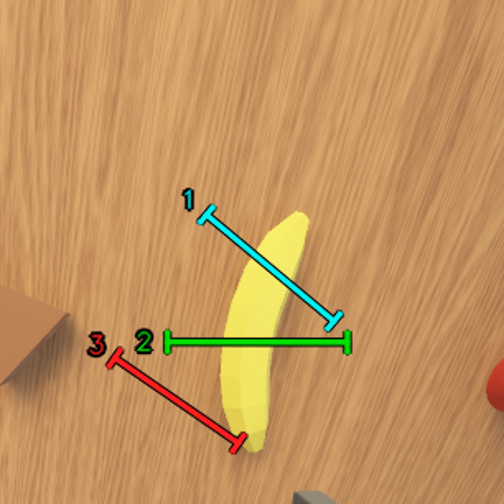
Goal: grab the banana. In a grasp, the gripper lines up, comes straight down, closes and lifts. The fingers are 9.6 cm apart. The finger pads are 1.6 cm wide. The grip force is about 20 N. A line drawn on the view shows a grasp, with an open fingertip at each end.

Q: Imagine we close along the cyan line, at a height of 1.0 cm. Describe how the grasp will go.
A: It's held firmly, and lifts cleanly.
